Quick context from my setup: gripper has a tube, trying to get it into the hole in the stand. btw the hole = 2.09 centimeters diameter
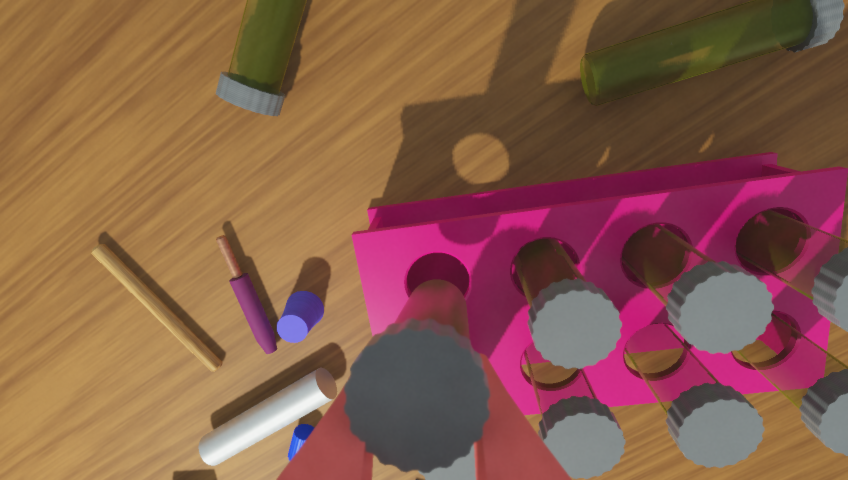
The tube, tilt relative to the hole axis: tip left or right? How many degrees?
right, 2 degrees
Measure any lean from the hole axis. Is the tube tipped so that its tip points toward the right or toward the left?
Its tip points toward the right.
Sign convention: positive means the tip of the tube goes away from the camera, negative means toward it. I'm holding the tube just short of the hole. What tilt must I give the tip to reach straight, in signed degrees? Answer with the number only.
-15
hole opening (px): (438, 283)
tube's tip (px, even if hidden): (437, 308)
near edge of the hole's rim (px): (439, 253)
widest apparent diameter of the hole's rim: 64 px
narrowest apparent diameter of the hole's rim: 58 px
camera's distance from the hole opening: 15.8 cm
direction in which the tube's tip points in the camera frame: [0.07, -0.05, 1.00]
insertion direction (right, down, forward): [0.05, -0.31, 0.95]
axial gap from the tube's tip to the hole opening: 17.5 mm
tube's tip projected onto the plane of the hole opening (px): (438, 284)
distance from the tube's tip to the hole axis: 0.4 mm
